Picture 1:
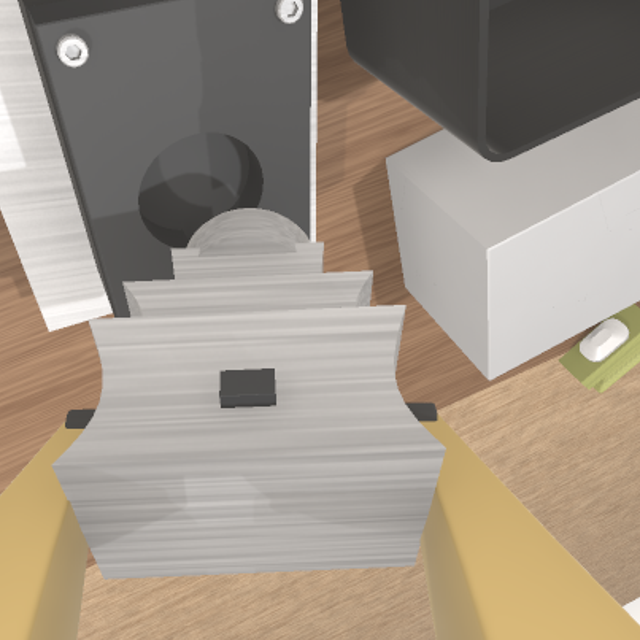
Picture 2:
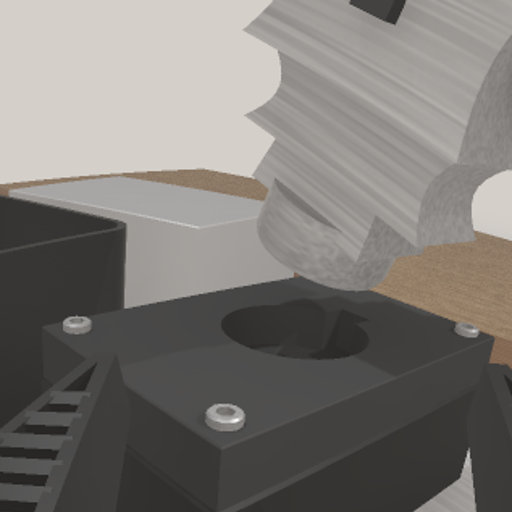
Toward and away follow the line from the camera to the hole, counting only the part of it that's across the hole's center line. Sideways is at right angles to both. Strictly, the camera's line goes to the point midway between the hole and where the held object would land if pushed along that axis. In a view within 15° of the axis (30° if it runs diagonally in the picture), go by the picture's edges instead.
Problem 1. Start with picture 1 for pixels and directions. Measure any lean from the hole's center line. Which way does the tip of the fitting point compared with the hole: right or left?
Right
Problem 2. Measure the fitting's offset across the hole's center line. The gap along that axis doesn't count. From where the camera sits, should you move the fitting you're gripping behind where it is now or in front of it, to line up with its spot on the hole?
In front
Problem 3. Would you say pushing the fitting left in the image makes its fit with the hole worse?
No
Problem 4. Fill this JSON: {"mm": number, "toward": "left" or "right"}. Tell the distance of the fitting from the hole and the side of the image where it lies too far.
{"mm": 1, "toward": "right"}
